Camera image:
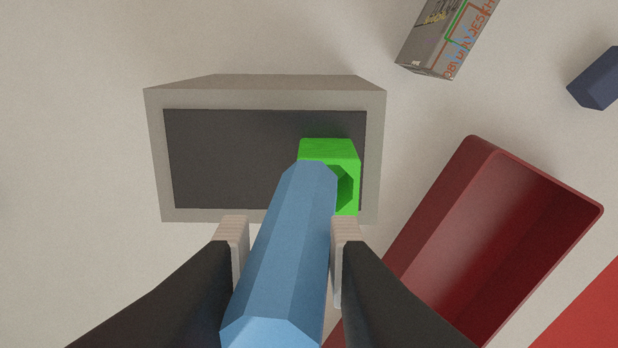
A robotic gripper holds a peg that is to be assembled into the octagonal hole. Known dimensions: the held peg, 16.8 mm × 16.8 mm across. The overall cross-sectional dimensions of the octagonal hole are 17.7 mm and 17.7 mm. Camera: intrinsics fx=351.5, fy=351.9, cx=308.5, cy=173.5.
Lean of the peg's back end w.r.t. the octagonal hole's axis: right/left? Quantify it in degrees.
left, 7 degrees

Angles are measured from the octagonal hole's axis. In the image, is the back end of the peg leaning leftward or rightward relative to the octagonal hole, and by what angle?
Leftward, 7°

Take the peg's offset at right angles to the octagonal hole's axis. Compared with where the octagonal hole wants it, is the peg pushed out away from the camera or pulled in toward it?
Pulled in

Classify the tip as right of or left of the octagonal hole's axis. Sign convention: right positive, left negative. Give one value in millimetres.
-6

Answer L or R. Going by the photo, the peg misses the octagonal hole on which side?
L

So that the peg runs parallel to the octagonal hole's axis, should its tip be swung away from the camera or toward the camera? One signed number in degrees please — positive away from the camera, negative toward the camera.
8

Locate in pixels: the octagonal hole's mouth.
(327, 188)

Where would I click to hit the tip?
(309, 184)

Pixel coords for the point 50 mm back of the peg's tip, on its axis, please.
(276, 317)

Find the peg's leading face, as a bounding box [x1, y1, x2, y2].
[282, 159, 337, 208]

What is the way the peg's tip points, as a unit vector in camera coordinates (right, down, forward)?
[0.12, -0.46, 0.88]

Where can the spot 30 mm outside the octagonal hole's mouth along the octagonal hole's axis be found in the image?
(331, 229)

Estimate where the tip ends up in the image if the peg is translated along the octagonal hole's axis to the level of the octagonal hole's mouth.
(310, 171)
